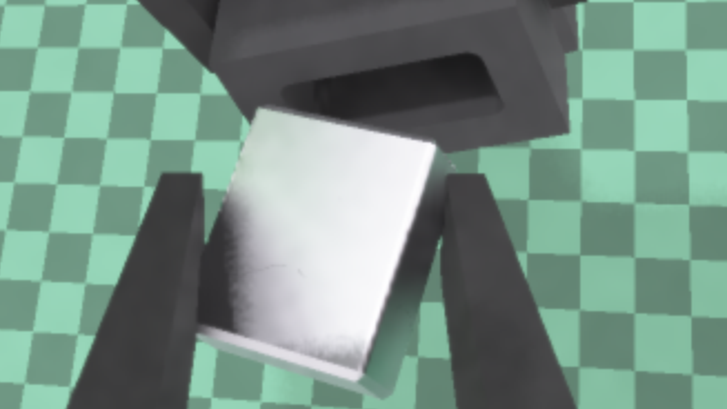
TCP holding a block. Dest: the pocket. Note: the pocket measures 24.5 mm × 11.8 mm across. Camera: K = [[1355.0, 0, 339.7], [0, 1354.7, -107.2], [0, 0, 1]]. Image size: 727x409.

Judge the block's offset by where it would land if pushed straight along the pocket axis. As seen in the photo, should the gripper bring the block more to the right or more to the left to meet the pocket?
It should bring it more to the right.

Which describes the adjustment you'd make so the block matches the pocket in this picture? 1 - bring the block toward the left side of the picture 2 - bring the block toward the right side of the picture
2

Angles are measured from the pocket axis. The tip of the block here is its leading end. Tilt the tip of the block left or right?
Left

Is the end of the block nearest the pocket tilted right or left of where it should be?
right

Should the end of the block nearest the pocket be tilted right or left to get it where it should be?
left

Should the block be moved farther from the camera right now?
Yes

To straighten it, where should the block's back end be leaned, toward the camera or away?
It should be leaned toward the camera.
